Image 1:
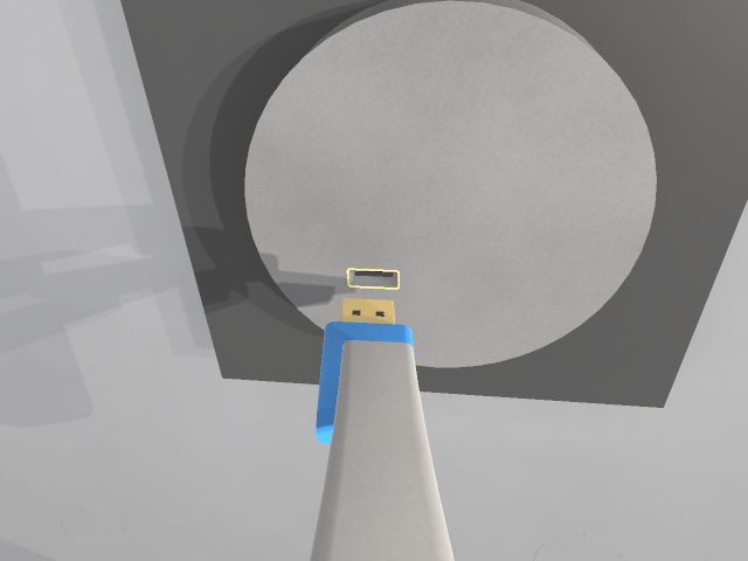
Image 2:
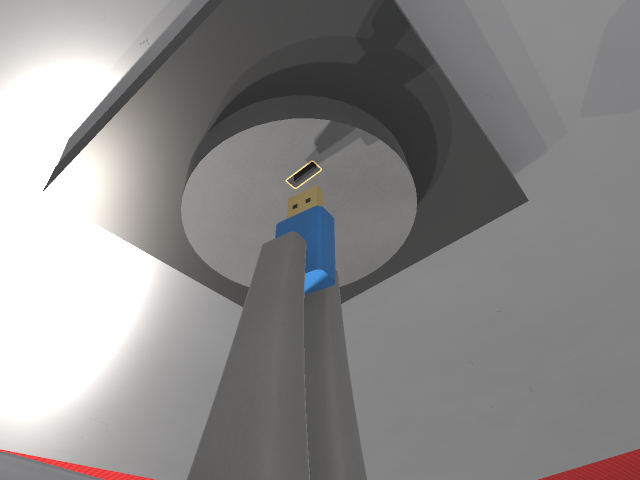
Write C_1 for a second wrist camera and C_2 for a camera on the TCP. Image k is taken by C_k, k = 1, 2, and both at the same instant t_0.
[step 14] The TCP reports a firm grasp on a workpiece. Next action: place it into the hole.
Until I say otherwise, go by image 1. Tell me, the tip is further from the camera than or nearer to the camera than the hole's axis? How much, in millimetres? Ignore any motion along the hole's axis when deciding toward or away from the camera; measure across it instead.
0.0 mm
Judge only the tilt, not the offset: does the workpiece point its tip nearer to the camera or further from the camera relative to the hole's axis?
Further
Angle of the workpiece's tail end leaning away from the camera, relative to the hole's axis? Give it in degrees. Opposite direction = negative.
-3.1
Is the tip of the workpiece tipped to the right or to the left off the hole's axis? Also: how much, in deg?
Left, 7.2°
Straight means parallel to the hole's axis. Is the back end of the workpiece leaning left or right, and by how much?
Right, 7.2°
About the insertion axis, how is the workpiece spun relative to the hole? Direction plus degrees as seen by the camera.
CW 5.8°
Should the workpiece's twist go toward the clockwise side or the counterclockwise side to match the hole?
counterclockwise
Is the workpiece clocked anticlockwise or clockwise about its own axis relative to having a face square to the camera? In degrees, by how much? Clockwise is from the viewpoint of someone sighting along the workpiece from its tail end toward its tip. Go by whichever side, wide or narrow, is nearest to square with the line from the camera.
Clockwise, 3.9°
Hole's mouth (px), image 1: (373, 278)
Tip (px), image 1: (367, 306)
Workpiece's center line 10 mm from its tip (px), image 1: (367, 333)
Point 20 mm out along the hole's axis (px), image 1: (362, 330)
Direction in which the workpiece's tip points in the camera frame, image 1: [-0.01, -0.55, 0.83]
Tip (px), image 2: (305, 195)
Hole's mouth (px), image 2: (303, 175)
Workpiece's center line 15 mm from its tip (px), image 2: (304, 228)
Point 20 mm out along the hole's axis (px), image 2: (307, 212)
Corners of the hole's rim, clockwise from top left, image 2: (286, 180), (312, 161), (321, 169), (295, 188)
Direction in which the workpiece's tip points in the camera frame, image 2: [0.01, -0.79, 0.61]
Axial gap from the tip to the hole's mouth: 11.3 mm
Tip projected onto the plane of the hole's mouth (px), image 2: (303, 174)
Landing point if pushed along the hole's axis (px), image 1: (373, 278)
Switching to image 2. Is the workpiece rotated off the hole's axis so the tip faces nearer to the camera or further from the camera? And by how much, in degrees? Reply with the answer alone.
Nearer, 5.9°
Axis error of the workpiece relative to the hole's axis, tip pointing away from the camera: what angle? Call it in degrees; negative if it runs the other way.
-5.9
